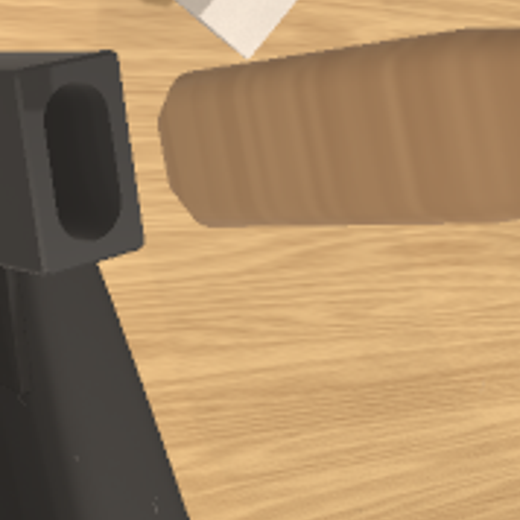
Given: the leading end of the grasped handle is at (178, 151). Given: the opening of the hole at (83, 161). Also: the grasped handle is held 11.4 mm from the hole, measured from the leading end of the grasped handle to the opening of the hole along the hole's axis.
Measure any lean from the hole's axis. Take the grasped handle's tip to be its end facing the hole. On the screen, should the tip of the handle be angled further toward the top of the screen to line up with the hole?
Yes
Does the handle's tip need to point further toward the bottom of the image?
No
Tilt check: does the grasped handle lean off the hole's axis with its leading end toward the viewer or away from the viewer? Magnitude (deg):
away, 1 degree
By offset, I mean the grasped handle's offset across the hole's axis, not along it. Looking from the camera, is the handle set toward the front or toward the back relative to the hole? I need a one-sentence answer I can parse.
It is set toward the back.
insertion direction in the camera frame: [-0.62, 0.04, 0.79]
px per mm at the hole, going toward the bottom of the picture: 10.2
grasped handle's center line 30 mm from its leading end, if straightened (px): (398, 169)
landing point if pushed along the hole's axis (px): (113, 145)
